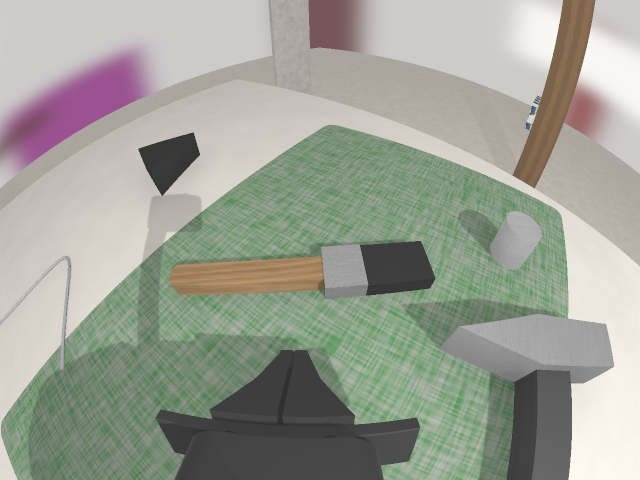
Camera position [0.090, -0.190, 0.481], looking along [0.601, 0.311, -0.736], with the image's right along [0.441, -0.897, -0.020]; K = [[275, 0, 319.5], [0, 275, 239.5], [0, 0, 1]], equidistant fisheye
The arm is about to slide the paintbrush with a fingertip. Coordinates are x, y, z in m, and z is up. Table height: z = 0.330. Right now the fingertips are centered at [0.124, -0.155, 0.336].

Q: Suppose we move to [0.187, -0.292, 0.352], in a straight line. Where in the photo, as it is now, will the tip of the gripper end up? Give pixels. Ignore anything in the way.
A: [545, 329]

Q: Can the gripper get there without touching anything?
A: No.

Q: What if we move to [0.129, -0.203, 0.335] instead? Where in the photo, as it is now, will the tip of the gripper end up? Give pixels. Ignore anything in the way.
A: [381, 387]

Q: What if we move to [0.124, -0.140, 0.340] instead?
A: [269, 344]
